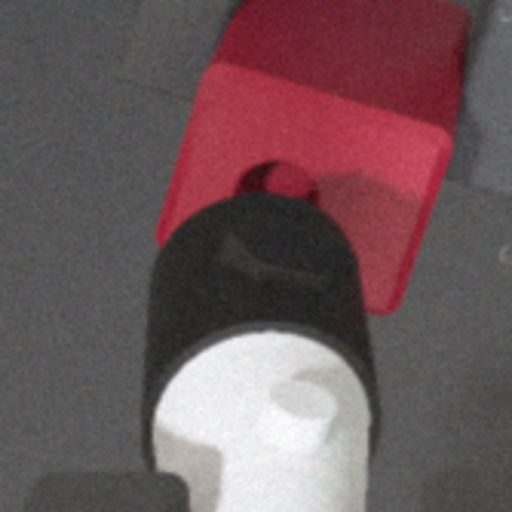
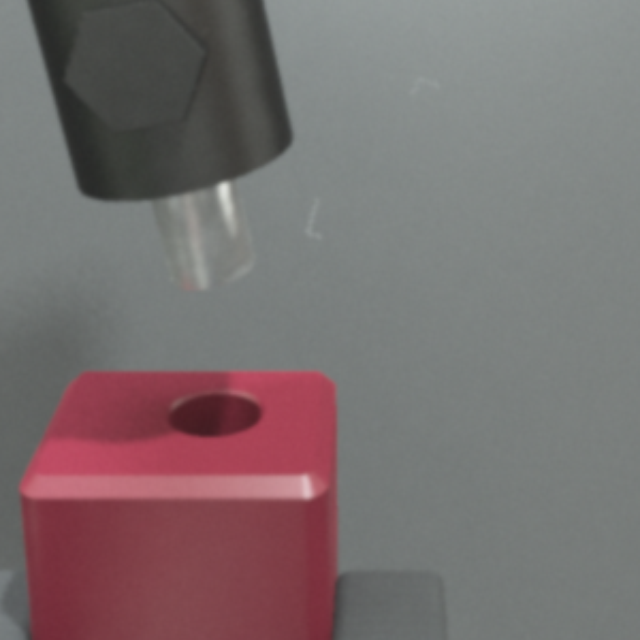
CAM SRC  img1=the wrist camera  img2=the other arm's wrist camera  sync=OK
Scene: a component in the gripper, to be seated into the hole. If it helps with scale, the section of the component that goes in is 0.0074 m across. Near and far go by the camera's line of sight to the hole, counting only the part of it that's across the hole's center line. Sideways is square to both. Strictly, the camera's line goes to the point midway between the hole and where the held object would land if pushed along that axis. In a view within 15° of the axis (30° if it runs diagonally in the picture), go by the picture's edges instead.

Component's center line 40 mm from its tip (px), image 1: [265, 487]
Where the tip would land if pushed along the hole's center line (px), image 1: [278, 164]
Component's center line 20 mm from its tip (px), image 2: [159, 50]
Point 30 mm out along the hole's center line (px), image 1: [222, 348]
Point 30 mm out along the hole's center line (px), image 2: [203, 98]
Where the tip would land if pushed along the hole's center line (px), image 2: [220, 433]
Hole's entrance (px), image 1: [275, 201]
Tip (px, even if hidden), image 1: [252, 232]
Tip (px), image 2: [214, 271]
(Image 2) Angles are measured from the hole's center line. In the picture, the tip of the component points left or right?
right
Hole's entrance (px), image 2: [215, 412]
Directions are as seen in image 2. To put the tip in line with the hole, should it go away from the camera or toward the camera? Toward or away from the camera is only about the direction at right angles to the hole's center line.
Away
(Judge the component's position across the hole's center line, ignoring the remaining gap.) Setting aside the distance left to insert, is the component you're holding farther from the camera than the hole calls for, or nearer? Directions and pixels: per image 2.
Nearer
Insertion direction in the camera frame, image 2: [0.00, 0.96, 0.27]
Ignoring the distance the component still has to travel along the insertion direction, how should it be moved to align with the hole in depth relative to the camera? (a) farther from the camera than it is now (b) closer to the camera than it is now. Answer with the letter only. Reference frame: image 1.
a
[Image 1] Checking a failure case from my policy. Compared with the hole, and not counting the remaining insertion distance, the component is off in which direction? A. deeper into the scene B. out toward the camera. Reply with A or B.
B
